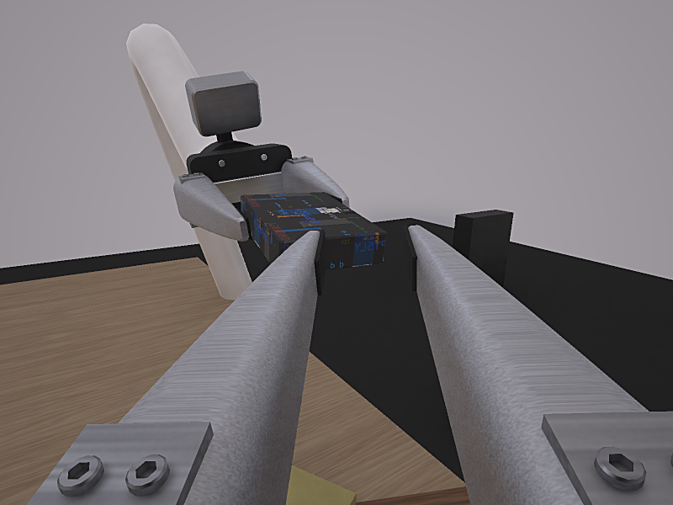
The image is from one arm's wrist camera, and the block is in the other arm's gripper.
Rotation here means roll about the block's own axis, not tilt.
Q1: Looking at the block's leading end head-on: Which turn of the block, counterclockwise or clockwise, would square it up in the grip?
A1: counterclockwise
